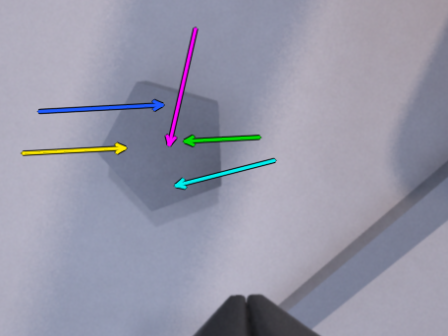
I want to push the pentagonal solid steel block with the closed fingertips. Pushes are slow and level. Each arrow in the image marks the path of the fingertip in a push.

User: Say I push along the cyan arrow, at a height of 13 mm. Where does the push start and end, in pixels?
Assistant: From [274, 160] to [176, 185]

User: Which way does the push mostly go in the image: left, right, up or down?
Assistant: left

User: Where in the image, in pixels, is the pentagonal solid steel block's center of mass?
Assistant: [168, 144]

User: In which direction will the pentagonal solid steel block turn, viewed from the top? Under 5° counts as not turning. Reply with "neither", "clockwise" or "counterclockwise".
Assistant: clockwise
